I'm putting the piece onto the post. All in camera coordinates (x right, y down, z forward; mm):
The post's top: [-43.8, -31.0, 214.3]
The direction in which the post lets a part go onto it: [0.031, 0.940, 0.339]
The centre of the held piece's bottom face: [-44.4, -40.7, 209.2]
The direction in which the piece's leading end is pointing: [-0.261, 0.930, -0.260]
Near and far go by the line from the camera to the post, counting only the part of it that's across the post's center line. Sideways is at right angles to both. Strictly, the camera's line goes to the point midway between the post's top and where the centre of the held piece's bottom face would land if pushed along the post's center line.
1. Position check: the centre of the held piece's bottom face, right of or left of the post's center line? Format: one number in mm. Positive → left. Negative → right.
0.6
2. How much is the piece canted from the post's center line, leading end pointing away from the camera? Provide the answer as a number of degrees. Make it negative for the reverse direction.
-32
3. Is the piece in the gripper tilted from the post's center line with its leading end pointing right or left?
Left
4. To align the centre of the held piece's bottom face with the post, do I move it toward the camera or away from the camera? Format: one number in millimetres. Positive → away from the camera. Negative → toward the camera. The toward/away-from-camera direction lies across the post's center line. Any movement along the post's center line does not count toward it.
1.5
